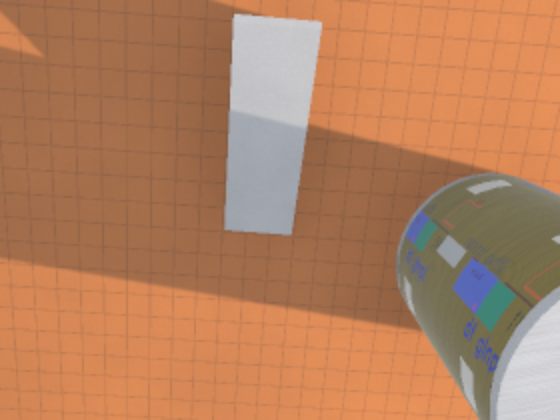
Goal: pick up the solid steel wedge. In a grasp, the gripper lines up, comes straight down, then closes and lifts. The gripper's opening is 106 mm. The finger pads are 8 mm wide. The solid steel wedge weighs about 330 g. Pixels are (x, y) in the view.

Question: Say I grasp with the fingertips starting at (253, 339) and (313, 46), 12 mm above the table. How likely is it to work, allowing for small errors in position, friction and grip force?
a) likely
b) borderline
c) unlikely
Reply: c
